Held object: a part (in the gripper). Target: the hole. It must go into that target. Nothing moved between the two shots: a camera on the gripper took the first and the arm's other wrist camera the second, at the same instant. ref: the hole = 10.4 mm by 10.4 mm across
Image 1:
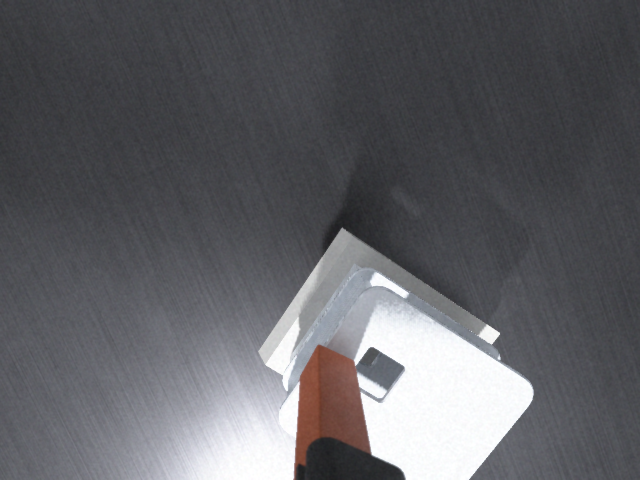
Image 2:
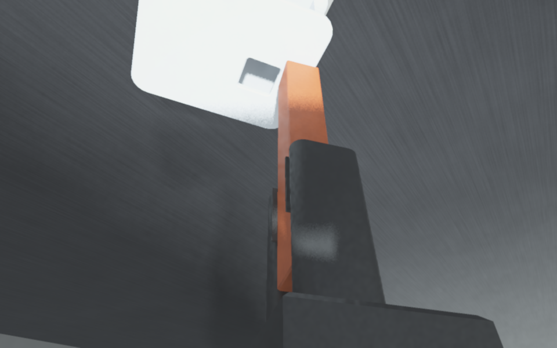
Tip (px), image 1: (327, 369)
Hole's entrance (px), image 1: (376, 374)
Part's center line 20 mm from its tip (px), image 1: (330, 424)
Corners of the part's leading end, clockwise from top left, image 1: (318, 342), (355, 360), (336, 394), (298, 377)
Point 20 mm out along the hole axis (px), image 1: (394, 427)
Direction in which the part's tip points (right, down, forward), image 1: [-0.01, -0.23, 0.97]
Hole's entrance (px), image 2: (258, 78)
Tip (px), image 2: (298, 77)
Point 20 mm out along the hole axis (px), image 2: (255, 123)
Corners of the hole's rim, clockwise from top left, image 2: (247, 57), (281, 69), (269, 96), (236, 85)
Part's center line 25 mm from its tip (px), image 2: (301, 133)
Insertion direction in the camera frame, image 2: [0.01, -0.76, 0.64]
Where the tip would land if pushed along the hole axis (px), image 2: (297, 76)
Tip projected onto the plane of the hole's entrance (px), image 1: (327, 368)
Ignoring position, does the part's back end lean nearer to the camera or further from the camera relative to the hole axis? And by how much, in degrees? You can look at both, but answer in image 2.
Nearer, 2°
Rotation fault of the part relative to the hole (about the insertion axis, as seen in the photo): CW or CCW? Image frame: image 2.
CCW
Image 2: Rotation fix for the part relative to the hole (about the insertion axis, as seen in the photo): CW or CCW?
CW
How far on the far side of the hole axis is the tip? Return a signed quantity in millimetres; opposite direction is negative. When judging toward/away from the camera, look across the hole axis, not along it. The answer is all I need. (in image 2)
-0.8
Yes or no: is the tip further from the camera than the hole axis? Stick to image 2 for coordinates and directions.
No
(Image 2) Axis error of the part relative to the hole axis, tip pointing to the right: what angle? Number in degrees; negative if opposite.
-1
